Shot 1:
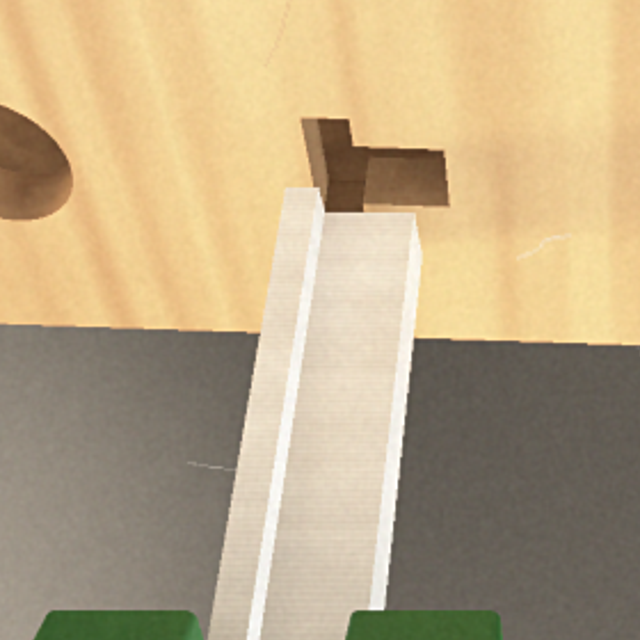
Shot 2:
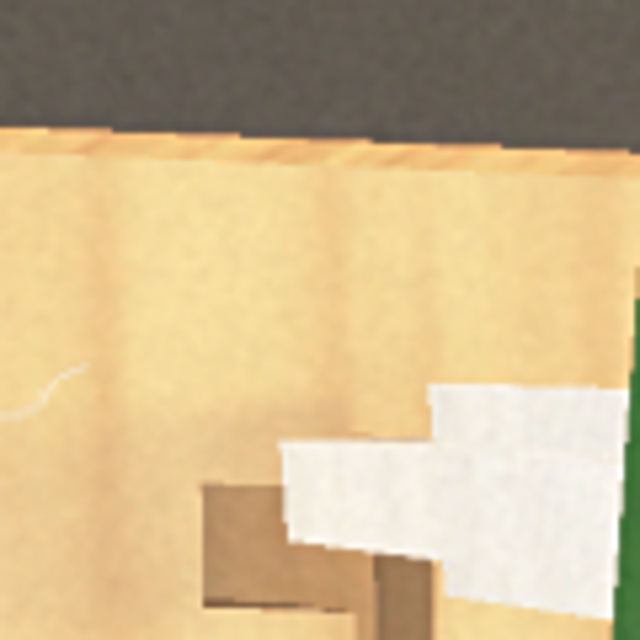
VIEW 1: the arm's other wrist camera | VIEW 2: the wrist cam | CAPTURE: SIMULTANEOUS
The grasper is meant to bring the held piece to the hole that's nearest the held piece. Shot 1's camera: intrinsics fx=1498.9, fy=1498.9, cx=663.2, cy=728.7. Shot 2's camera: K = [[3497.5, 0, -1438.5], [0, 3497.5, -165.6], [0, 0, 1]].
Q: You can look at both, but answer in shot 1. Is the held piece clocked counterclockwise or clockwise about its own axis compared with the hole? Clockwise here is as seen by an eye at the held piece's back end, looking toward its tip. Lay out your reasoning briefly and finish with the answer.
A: Across its tip, its midline runs from (299, 232) to (418, 232)
Matched to the hole, that would run from (298, 229) to (418, 234)
So it's rolled about 3° counterclockwise
So: Counterclockwise

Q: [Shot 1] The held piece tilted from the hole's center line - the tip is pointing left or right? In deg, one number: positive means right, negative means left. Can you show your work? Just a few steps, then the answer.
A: Tip at (358, 232)
20 mm back along its center line: (325, 474)
If it were straight, that would be at (326, 474)
The difference has a component of 0.3 px left
At about 17.41 px/mm, that's 0.3 / 17.41 = 0.0 mm
Its back end leans asin(0.0 / 20) = 0° that way
So: 0

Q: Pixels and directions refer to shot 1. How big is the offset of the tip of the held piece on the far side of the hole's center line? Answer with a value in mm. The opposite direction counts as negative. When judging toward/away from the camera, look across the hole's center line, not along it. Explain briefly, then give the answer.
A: Shot 1: tip at (358, 232), hole at (379, 176)
Shot 2: tip at (385, 489), hole at (317, 549)
Let g be the gap along the axis, d the offset away from shot 1's camera, and s the offset to the right in shot 1
s ≈ -0.8 mm
In shot 1 it looks 3.7 mm out along the axis: 0.67 g + 0.74 d = 3.7
In shot 2 it looks -2.5 mm across the axis (down is positive): -0.99 d - 0.13 s = -2.5
Solving: g = 2.6 mm, d = 2.6 mm
So: 2.6
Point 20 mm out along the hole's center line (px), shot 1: (348, 415)
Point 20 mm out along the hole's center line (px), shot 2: (616, 588)
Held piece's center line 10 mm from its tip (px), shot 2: (531, 503)
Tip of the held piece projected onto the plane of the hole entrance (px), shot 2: (352, 486)
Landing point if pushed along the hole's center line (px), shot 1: (362, 205)

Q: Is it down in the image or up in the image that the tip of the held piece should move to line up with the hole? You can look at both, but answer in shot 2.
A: Down
